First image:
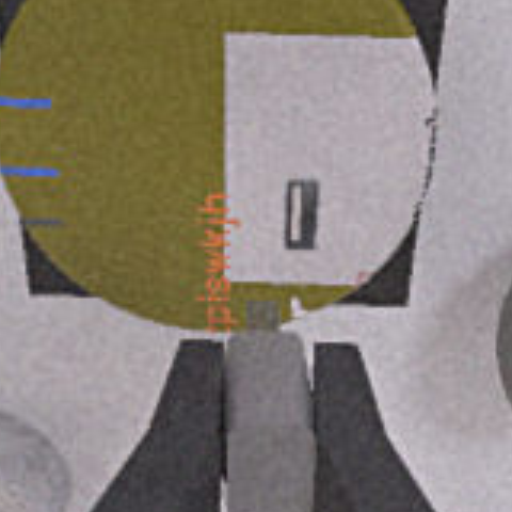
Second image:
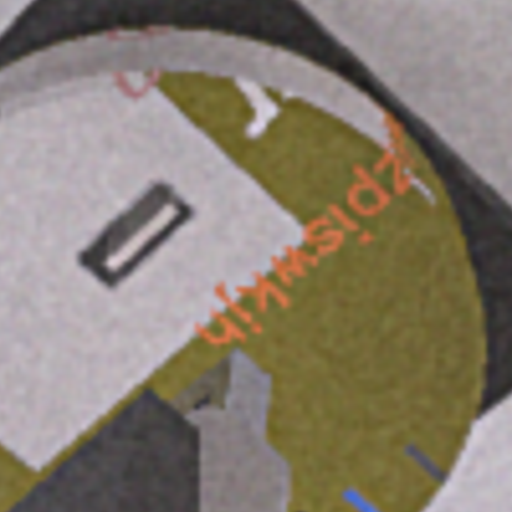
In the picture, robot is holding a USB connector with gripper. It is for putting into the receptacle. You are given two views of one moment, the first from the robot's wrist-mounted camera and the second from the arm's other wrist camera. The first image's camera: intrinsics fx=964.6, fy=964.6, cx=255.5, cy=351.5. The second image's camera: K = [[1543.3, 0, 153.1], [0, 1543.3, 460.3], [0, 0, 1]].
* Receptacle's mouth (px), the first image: [301, 216]
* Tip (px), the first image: [261, 336]
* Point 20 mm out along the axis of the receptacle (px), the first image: [303, 275]
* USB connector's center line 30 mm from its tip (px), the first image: [269, 459]
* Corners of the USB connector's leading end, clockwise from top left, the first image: [246, 299], [277, 299], [276, 372], [245, 372]
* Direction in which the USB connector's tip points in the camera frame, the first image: [-0.03, -0.49, 0.87]
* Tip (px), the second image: [206, 400]
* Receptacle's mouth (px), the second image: [135, 235]
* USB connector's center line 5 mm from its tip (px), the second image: [200, 433]
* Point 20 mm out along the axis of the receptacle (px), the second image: [126, 332]
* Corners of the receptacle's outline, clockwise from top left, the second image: [76, 258], [159, 180], [195, 212], [111, 289]
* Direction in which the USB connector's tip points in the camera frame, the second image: [0.12, -0.59, 0.80]
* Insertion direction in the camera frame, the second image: [0.03, -0.57, 0.82]
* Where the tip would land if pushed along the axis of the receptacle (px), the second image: [206, 244]
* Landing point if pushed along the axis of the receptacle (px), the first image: [264, 239]
